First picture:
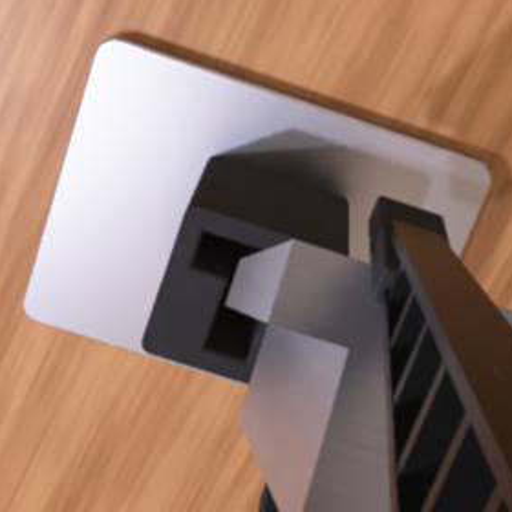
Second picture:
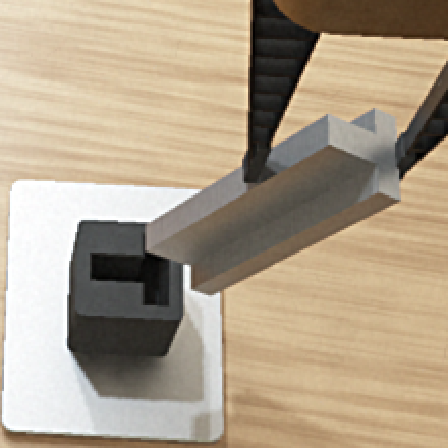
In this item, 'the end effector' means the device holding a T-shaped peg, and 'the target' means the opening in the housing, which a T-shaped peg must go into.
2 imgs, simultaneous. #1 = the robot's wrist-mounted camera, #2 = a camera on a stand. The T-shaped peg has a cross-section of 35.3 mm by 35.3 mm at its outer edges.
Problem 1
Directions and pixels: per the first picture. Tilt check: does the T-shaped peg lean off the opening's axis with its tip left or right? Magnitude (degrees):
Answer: 6° left
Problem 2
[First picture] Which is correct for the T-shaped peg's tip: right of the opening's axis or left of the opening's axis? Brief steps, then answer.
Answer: Tip at (286, 352), opening at (244, 304)
Gap along the axis ≈ 41.6 mm
Pushed straight in, it lands at (295, 272)
Its miss has a component of 45.5 px right
Scale that way ≈ 3.46 px/mm
Offset = 45.5 / 3.46 = 13.2 mm
Final answer: right
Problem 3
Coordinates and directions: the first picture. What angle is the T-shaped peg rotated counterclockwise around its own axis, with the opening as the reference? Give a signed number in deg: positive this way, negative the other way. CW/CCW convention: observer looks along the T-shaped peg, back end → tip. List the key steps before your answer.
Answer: Across its tip, its midline runs from (263, 427) to (308, 281)
Matched to the opening, that would run from (263, 427) to (308, 281)
So it's rolled about 0°
Final answer: 0
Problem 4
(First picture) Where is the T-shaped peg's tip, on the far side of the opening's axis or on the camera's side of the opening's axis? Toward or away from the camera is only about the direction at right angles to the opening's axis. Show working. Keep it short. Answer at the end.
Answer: The first picture: tip at (286, 352), opening at (244, 304)
The second picture: tip at (178, 248), opening at (130, 268)
Let g be the gap along the axis, d the offset away from the first picture's camera, and s the offset to the right in the first picture
s ≈ 13.1 mm
In the first picture it looks 9.0 mm out along the axis: 0.5 g + 0.87 d - 0.04 s = 9.0
In the second picture it looks 13.8 mm out along the axis: 0.47 g - 0.37 d - 0.8 s = 13.8
Solving: g = 41.5 mm, d = -12.9 mm
Final answer: camera's side
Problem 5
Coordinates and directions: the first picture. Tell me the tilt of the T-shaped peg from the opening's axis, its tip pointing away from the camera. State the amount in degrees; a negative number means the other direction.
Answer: 29
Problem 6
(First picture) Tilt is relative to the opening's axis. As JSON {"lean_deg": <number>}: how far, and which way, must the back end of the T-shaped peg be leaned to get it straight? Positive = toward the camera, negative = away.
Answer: {"lean_deg": -29}
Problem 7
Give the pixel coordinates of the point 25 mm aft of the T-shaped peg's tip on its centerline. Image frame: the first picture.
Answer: (299, 361)
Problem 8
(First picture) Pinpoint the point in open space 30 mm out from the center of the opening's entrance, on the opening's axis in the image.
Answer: (230, 363)
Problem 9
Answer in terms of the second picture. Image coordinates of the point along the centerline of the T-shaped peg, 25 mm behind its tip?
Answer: (217, 226)
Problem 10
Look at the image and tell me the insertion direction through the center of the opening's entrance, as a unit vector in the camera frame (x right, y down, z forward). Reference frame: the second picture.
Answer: [-0.01, 0.34, 0.94]
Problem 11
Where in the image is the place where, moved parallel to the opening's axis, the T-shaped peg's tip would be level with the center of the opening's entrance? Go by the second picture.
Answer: (162, 291)
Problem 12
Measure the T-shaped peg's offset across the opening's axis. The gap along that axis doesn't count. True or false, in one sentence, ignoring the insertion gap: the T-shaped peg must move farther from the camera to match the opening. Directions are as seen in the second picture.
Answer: True, it must move farther from the camera.
